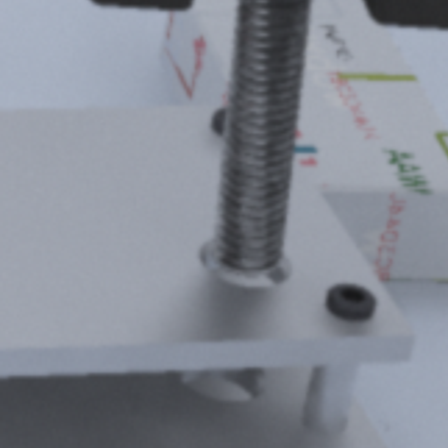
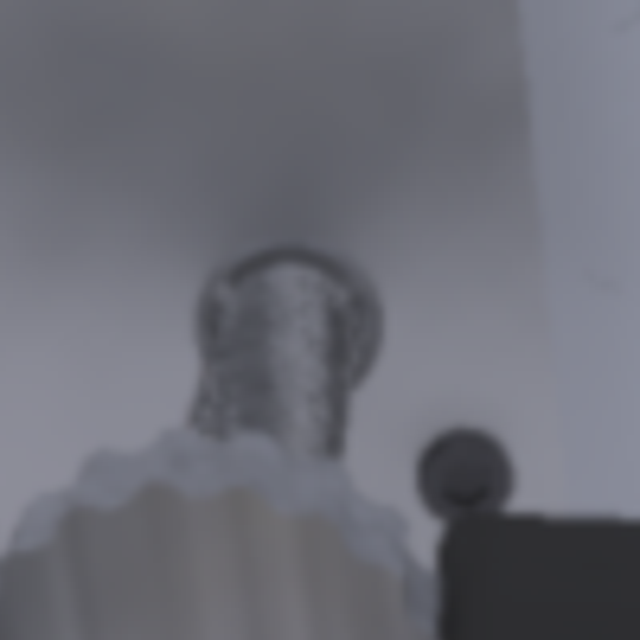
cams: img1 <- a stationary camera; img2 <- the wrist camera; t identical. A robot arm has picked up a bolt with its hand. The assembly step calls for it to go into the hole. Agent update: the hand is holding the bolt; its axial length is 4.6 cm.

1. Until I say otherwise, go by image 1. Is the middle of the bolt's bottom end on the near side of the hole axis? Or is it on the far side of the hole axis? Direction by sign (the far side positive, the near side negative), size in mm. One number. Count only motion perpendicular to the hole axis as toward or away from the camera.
0
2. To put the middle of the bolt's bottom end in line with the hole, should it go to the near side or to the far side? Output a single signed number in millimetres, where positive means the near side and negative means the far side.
0
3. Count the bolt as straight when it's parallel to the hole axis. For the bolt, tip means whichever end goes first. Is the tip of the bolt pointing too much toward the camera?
No
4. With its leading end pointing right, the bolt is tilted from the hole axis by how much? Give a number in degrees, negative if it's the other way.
4
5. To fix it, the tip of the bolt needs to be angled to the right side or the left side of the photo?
It needs to be angled to the left side.
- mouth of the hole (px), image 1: (245, 261)
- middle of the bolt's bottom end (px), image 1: (246, 258)
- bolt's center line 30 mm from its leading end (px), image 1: (272, 24)
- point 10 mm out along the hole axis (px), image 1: (261, 184)
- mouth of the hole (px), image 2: (289, 327)
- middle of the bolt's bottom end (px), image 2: (288, 331)
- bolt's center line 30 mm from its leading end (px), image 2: (237, 551)
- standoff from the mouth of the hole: 0 mm
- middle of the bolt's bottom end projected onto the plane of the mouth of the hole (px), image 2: (288, 329)
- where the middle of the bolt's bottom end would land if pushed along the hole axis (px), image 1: (245, 261)
